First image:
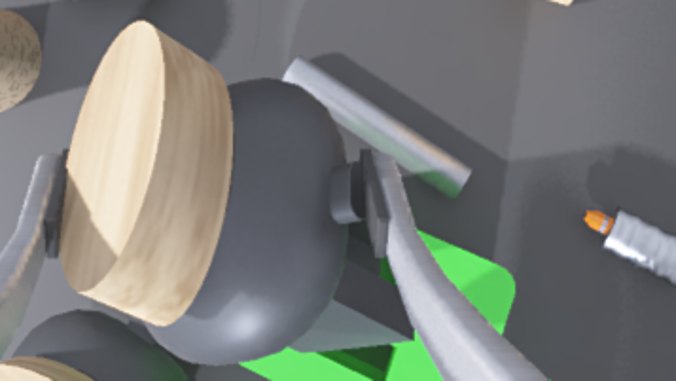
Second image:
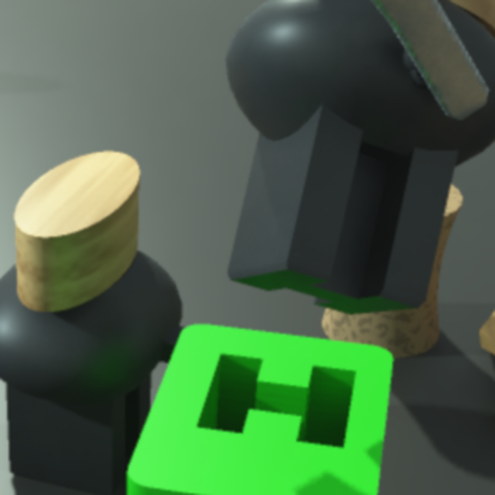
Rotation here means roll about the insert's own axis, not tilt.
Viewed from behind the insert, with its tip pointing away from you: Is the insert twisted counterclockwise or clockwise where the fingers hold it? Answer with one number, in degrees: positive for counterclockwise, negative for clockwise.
-8
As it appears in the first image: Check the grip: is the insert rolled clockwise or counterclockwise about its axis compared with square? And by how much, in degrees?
Clockwise, 8°
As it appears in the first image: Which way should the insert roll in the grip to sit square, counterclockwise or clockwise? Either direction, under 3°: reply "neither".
Counterclockwise
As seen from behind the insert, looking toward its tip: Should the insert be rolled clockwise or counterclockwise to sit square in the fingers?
Counterclockwise
